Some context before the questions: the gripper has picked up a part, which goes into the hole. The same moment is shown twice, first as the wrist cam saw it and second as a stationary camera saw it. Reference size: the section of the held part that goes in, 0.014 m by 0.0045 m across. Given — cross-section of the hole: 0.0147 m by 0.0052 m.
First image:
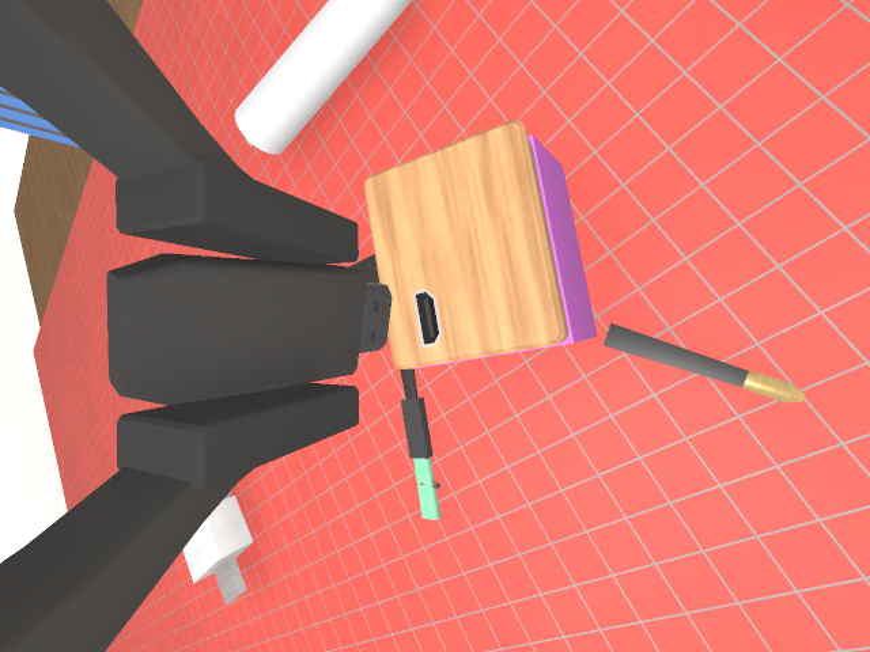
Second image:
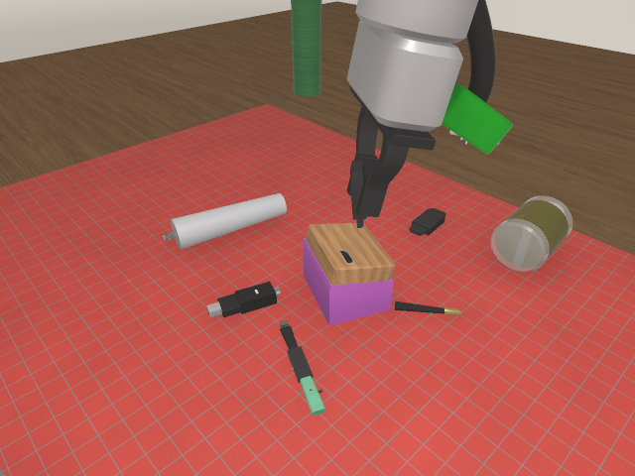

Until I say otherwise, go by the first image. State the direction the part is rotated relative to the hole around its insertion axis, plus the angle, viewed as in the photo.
clockwise, 24°

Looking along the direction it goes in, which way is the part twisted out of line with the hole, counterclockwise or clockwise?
It's twisted 24° clockwise out of line.

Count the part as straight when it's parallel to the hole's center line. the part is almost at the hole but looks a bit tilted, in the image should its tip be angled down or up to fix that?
its tip should be angled down.

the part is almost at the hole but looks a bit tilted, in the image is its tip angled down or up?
its tip is angled up.

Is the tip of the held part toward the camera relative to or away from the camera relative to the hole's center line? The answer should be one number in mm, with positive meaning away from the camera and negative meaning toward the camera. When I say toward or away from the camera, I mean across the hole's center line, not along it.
-3

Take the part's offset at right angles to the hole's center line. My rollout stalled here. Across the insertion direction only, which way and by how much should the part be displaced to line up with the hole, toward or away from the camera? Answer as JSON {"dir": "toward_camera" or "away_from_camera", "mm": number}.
{"dir": "away_from_camera", "mm": 3}

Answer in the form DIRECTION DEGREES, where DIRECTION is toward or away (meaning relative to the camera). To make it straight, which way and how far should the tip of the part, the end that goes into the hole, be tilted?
away 17

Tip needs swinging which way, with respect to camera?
Away from the camera.

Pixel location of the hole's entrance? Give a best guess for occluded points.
[427, 317]

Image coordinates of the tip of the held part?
[383, 317]

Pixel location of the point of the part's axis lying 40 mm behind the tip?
[156, 331]

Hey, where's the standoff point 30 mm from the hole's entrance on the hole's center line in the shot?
[370, 315]

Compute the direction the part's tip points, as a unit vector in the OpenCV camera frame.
[0.65, -0.06, 0.76]

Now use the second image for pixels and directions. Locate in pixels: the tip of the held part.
[360, 222]

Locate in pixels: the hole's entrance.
[346, 256]

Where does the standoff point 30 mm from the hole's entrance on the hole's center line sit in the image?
[356, 221]

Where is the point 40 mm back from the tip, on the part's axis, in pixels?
[357, 172]

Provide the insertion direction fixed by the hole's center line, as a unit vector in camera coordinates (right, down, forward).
[-0.18, 0.83, 0.52]

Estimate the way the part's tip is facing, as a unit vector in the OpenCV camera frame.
[0.11, 0.78, 0.61]

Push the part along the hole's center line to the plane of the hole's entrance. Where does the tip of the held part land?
[350, 257]

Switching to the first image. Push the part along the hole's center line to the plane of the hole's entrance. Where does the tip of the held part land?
[437, 319]
